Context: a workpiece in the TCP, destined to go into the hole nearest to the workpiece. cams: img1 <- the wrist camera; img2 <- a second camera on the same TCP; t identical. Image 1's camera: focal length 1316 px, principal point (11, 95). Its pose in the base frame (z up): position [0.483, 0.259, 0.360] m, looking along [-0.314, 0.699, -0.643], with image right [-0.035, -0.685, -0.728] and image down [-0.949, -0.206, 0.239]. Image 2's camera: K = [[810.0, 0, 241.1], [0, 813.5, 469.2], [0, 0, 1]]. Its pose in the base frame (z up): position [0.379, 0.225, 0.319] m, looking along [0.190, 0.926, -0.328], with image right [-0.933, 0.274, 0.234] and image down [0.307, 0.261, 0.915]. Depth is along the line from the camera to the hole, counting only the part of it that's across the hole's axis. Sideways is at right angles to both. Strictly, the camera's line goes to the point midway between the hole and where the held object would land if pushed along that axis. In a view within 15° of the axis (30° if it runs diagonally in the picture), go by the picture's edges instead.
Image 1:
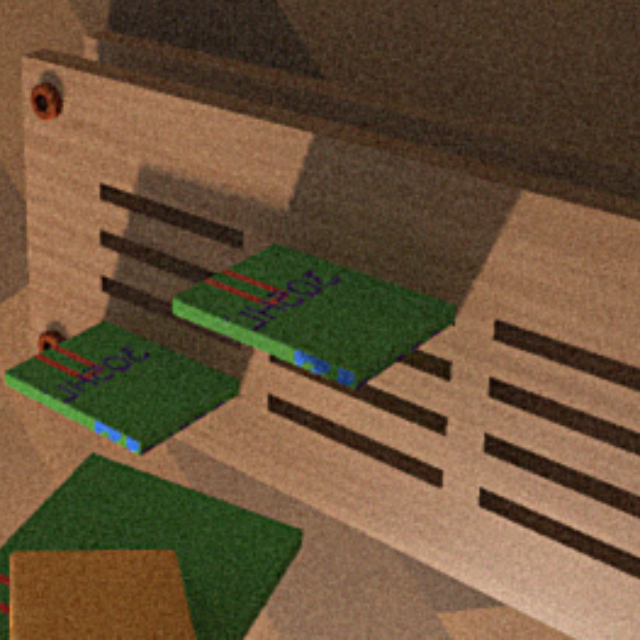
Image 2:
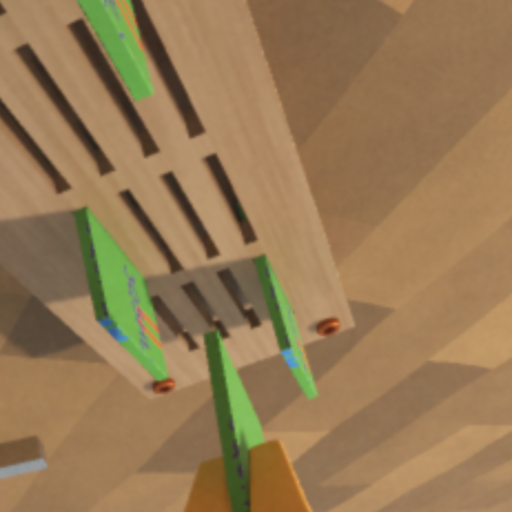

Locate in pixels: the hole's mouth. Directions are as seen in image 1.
(353, 387)
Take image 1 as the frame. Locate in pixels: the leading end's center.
(193, 496)
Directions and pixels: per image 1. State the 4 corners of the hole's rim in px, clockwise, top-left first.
(269, 343), (447, 417), (446, 437), (268, 361)
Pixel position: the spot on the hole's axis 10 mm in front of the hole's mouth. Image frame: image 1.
(304, 421)
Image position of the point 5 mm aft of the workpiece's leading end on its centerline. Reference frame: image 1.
(173, 522)
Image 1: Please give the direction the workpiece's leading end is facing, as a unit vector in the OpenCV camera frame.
[0.52, -0.27, 0.81]
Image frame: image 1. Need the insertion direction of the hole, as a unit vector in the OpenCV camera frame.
[0.73, -0.24, 0.64]
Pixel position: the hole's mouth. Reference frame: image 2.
(191, 219)
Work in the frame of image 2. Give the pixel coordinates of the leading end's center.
(234, 383)
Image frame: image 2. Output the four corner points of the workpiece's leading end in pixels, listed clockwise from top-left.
(202, 333), (217, 328), (260, 425), (248, 429)
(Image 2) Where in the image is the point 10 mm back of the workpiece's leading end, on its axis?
(243, 436)
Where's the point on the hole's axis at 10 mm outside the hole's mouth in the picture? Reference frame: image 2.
(205, 271)
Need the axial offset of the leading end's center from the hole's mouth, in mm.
30
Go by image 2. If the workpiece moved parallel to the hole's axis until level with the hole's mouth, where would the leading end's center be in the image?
(191, 219)
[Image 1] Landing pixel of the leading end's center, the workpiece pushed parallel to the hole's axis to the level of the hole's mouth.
(353, 387)
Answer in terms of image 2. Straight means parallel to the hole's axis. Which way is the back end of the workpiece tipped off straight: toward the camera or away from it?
The back end is tipped toward the camera.
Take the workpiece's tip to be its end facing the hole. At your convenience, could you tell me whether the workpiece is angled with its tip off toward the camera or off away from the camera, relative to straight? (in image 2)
Away
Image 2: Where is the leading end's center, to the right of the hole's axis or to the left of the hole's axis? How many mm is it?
0 mm
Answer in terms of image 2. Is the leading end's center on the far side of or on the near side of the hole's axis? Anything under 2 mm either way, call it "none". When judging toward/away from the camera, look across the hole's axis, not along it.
none
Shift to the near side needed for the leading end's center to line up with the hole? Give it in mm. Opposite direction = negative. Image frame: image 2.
0
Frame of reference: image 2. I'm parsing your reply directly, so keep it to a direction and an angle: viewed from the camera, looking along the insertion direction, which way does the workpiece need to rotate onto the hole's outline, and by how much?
counterclockwise 3.3°
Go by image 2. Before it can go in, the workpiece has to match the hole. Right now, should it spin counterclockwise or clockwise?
counterclockwise
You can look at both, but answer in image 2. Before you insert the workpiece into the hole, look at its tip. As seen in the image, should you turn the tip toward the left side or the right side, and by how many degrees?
The left side, 3.3 degrees
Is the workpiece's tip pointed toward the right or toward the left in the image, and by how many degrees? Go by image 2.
Toward the right, 3.3°
